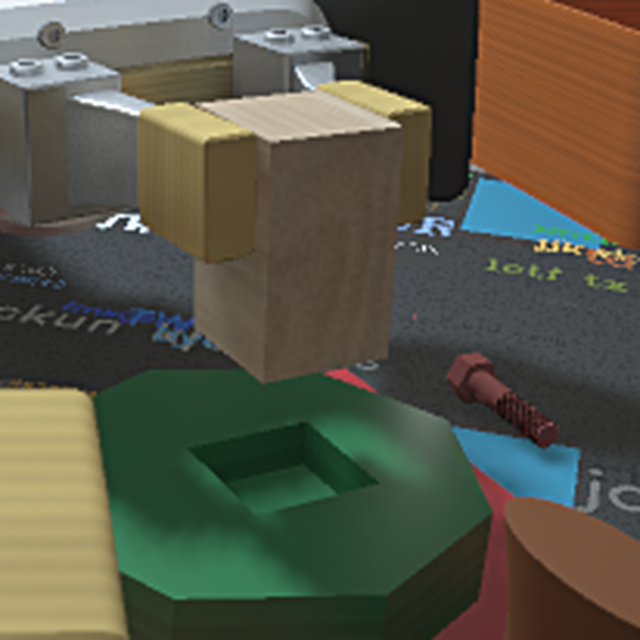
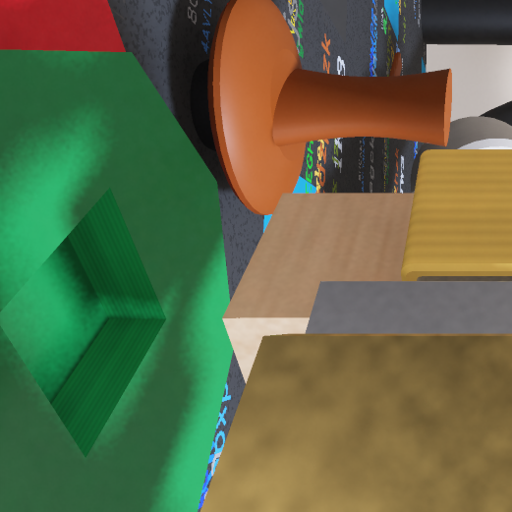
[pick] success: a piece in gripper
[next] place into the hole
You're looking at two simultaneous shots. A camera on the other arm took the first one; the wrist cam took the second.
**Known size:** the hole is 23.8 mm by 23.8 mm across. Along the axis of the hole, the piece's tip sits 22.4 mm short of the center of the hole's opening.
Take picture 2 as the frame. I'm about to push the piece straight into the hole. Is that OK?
Yes. It's lined up and straight, so guide it straight in.
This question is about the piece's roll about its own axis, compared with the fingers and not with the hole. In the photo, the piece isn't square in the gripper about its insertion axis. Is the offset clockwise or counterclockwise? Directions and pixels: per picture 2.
Clockwise
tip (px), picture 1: (289, 342)
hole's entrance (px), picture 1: (282, 465)
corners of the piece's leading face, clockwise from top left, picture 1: (193, 327), (312, 305), (387, 357), (263, 383)
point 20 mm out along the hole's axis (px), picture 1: (288, 355)
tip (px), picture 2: (276, 318)
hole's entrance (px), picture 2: (98, 318)
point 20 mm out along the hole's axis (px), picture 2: (257, 318)
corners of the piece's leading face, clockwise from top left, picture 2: (282, 193), (313, 319), (270, 451), (222, 318)
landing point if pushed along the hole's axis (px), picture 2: (98, 318)
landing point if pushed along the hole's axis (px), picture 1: (282, 465)
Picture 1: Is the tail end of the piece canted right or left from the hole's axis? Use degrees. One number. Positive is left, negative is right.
0
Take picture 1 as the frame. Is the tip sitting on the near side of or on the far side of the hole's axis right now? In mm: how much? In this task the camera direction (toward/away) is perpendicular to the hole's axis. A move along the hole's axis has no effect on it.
0.0 mm
